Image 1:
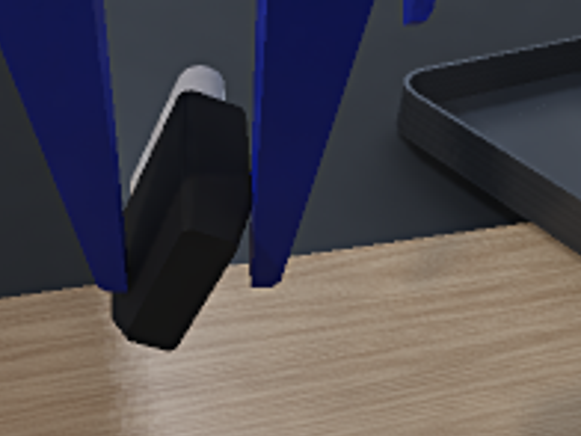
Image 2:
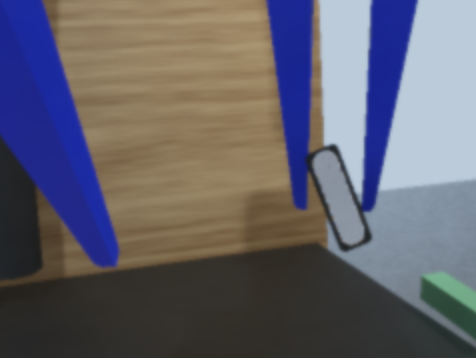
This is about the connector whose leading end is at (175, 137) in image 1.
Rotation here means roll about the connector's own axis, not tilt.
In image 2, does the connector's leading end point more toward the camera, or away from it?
toward

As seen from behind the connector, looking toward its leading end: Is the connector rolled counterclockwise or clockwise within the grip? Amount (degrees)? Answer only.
24 degrees clockwise
